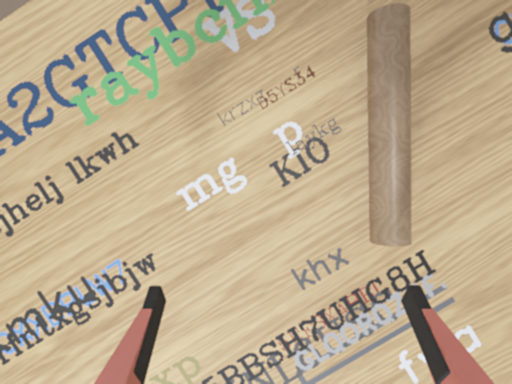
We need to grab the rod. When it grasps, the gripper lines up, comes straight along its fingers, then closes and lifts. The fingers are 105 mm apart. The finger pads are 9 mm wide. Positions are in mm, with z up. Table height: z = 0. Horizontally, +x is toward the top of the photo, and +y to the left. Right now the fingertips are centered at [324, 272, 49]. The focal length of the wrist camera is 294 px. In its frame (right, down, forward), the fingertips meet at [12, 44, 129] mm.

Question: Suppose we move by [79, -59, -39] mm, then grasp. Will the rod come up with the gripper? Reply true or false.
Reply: true

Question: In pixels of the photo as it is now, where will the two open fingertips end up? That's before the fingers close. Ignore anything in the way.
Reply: [289, 127] and [480, 125]

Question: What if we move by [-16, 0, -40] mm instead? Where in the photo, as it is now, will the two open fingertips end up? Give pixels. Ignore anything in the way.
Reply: [187, 292] and [368, 292]

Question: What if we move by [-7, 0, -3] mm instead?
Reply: [166, 306] and [400, 306]

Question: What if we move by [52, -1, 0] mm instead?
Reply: [165, 175] and [410, 174]

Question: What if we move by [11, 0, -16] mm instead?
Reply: [174, 259] and [388, 258]

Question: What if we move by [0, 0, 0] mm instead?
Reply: [164, 293] and [404, 292]

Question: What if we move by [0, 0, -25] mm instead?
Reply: [179, 274] and [380, 273]

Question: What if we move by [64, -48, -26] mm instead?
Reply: [271, 152] and [477, 150]
